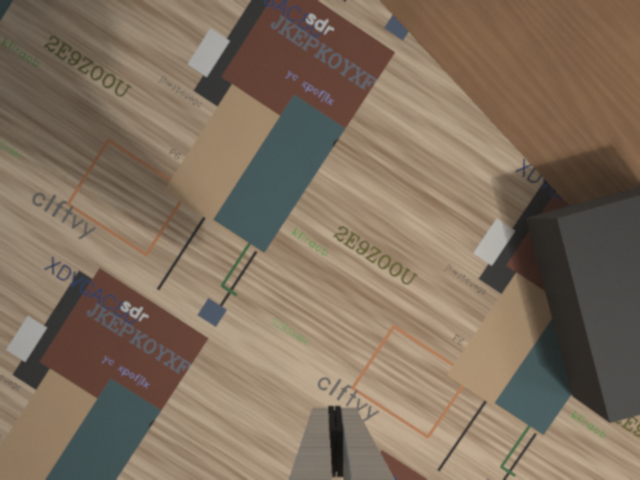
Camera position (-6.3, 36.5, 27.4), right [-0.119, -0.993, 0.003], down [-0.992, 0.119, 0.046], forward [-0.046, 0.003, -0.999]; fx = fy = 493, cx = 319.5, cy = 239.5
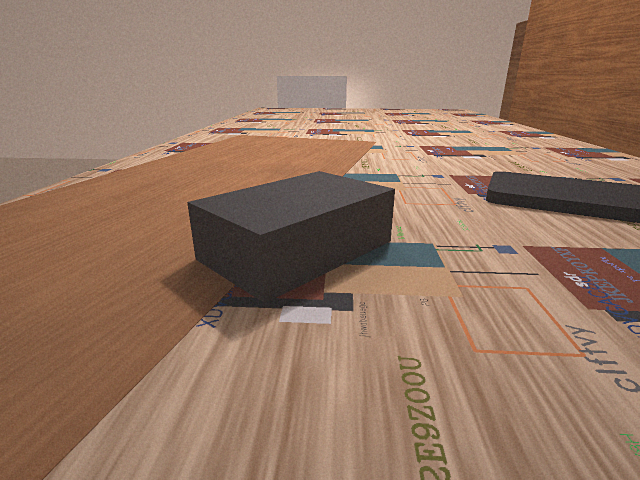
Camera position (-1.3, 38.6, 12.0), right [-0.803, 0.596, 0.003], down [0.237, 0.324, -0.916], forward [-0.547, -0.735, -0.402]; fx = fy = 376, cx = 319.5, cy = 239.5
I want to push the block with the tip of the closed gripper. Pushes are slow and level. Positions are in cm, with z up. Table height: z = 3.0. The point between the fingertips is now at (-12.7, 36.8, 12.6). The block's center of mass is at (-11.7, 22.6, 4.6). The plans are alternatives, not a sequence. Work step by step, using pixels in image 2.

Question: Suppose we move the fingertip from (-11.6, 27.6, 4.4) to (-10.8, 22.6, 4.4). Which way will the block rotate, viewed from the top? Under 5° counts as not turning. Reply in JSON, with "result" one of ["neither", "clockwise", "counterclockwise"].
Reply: Center of mass: (297, 223)
Path: (357, 259) to (283, 229)
Looking along the push, its line passes 0.9 cm left of the center of mass.
Pushing on the left turns it clockwise.
Answer: {"result": "clockwise"}

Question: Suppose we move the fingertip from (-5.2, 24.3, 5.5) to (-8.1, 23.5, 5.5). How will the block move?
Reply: Center of mass: (297, 223)
Path: (186, 248) to (243, 226)
Looking along the push, its line passes 0.1 cm left of the center of mass.
That leaves almost no lever to turn it.
Answer: It slides along with almost no turn.

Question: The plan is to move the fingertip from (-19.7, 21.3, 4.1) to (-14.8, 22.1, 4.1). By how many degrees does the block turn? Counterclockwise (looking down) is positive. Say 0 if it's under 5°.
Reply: Center of mass: (297, 223)
Path: (384, 200) to (336, 218)
The line of the push goes through the center of mass.
That leaves almost no lever to turn it.
Answer: 0
